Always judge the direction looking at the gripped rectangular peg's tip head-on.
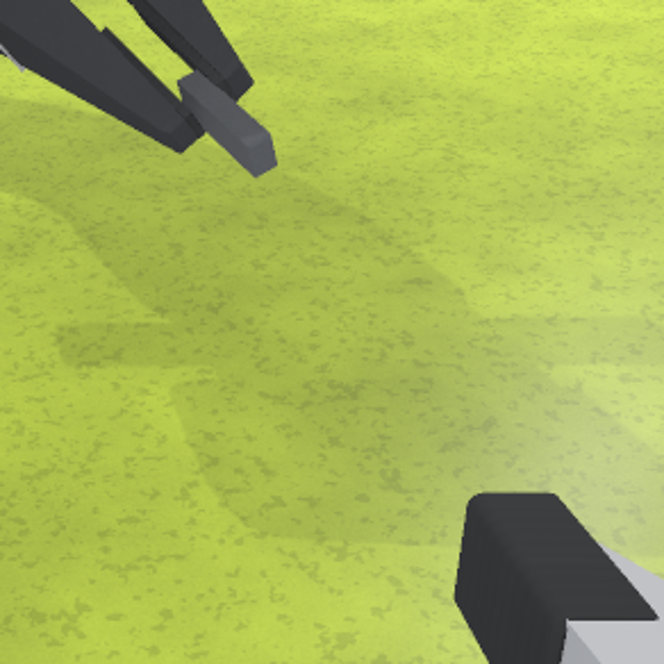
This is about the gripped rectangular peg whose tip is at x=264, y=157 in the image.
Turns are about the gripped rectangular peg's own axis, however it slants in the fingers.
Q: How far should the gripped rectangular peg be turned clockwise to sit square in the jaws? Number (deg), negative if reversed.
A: -19
